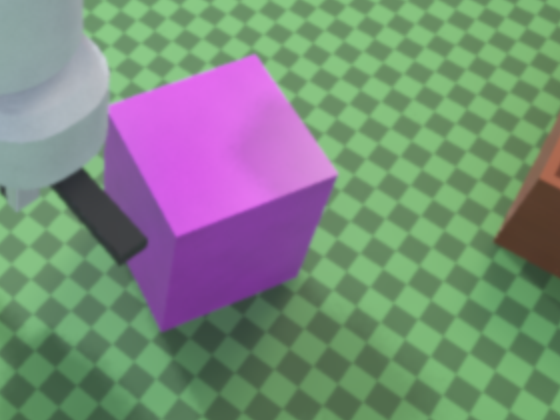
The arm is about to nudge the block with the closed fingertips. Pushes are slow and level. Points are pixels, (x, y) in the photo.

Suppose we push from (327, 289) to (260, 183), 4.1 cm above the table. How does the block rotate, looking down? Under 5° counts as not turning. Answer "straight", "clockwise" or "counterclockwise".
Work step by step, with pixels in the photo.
In the photo, it goes mostly up.
The center of mass is at (207, 196).
The push's line passes right of the center of mass.
Pushing up, right of the center of mass, turns it counterclockwise.
Answer: counterclockwise
